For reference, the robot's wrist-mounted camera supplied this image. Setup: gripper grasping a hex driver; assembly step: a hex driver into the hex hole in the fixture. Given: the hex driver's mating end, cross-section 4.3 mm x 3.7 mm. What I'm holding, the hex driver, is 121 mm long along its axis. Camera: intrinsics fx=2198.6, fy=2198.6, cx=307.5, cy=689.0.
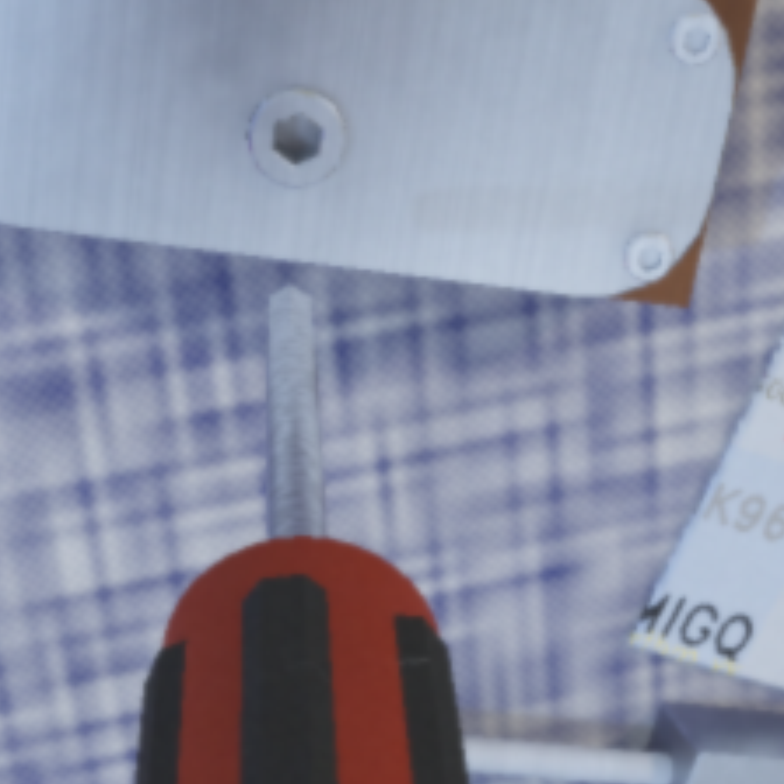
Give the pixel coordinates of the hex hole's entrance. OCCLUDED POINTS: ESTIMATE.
[297, 140]
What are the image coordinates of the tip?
[289, 307]
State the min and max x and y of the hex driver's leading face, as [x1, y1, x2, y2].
[268, 285, 310, 328]
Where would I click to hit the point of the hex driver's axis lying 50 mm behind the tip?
[298, 558]
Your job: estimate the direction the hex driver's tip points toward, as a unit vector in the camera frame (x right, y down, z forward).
[-0.02, -0.49, 0.87]
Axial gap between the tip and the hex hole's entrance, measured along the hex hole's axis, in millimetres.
Can't tell exactly when looking along the axis: about 21 to 44 mm. A look from the side would help.
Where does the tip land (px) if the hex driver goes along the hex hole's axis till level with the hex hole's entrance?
[284, 226]
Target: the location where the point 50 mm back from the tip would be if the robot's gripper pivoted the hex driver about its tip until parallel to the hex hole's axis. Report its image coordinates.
[304, 541]
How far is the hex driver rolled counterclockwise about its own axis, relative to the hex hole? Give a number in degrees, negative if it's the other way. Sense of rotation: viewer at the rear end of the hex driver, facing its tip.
+8
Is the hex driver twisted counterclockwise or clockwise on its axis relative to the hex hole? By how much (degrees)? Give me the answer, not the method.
Counterclockwise, 8°
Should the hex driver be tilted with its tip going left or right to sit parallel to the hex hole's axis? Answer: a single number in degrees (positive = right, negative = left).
-1
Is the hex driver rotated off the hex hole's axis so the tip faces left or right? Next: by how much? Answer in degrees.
Right, 1°
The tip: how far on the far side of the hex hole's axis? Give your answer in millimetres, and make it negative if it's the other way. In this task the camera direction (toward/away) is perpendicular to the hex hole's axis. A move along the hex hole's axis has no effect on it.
+8.2
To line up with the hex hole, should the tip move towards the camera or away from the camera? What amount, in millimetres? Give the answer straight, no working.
Towards, 8.2 mm
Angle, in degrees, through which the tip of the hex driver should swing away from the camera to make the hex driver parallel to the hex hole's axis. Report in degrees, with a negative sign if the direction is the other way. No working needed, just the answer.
+1
